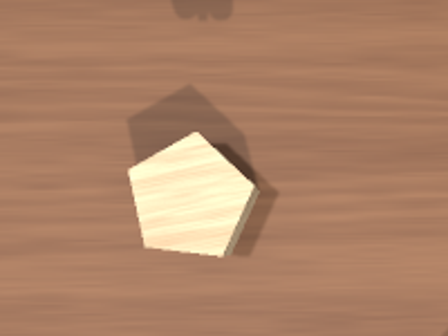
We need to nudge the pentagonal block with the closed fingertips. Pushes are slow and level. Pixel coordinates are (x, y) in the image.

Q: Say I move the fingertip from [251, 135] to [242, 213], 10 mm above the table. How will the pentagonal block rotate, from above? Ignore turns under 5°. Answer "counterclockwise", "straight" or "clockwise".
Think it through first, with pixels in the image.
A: In the image, it goes mostly down.
The center of mass is at [195, 200].
The push's line passes right of the center of mass.
Pushing down, right of the center of mass, turns it clockwise.
Answer: clockwise
